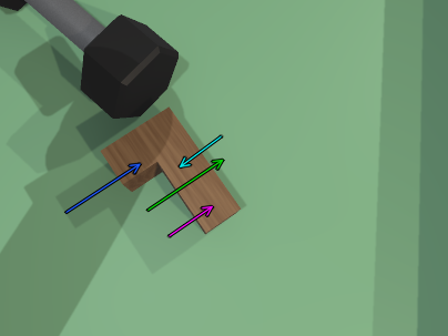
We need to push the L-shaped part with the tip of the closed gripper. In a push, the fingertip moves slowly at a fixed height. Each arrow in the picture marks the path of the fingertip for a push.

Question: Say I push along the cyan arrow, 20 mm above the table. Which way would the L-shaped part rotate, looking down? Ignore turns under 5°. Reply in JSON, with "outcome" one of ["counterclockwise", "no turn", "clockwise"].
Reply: {"outcome": "no turn"}
